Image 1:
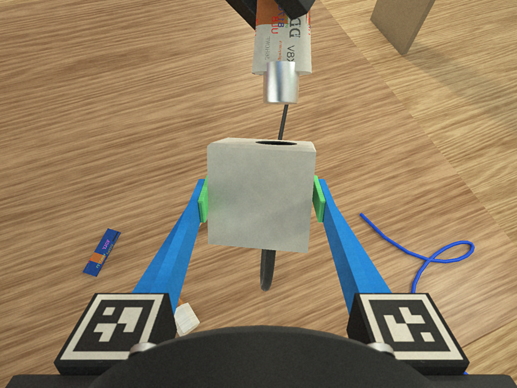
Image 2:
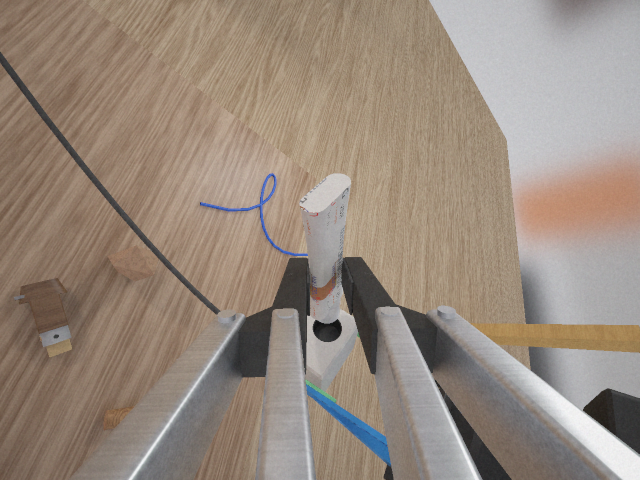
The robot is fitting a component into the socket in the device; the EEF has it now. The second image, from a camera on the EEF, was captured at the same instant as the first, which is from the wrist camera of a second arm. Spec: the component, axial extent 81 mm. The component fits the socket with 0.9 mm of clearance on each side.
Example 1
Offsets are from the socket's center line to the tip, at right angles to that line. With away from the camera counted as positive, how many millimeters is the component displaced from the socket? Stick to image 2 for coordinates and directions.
1.5 mm

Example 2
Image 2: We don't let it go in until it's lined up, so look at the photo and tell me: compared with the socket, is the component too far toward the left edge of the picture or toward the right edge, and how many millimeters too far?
Toward the left edge, 1.2 mm

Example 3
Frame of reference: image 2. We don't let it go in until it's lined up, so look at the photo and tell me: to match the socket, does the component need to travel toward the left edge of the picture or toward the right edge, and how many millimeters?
Toward the right edge, 1.2 mm

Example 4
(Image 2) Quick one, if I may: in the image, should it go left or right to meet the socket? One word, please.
right

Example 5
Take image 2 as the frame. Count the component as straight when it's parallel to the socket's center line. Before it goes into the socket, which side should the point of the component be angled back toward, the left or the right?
It should be angled back toward the left.
